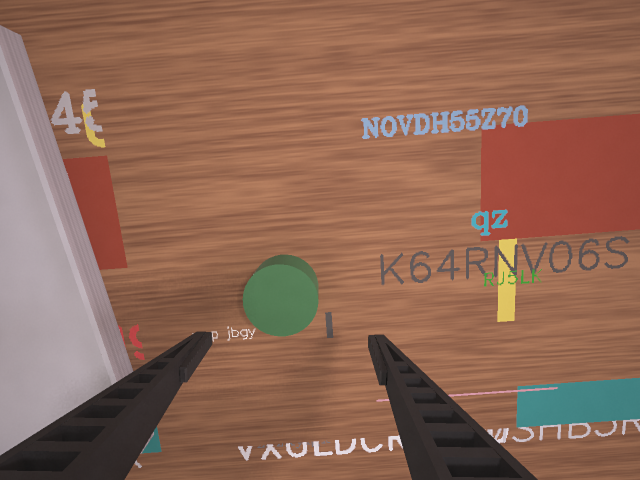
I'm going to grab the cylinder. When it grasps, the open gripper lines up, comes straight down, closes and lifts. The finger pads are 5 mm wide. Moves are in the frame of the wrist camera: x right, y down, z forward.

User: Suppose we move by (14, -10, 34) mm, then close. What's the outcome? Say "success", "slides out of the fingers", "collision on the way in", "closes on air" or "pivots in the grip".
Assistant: collision on the way in

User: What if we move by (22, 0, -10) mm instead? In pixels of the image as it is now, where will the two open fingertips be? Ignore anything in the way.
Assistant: (266, 346) and (434, 348)

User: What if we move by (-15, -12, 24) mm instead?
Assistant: (197, 295) and (327, 297)
